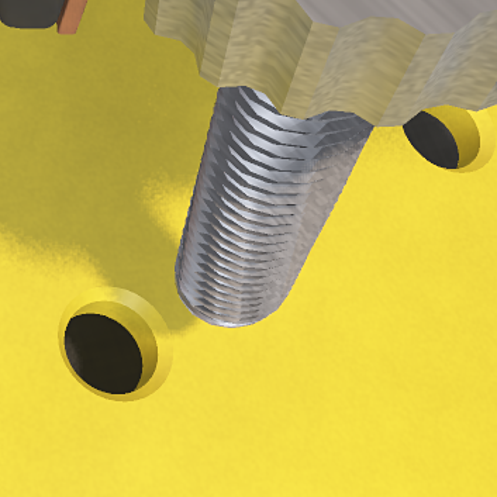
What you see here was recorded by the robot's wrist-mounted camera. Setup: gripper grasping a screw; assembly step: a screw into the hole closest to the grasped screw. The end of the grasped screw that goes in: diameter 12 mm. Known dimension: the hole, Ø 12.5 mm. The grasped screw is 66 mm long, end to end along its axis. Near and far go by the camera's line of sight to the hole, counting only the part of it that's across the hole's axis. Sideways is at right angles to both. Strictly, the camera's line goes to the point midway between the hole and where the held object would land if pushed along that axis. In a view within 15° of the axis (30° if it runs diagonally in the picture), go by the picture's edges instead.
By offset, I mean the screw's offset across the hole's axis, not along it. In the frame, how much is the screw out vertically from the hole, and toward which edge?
2.2 mm, toward the bottom edge

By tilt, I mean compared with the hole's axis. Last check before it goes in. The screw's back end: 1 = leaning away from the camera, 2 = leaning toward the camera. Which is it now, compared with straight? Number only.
2

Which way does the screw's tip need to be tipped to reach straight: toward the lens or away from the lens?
Toward the lens, by 19°.

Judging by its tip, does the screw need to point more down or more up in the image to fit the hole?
up

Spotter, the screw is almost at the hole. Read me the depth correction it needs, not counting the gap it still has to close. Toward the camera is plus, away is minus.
+2.8 mm
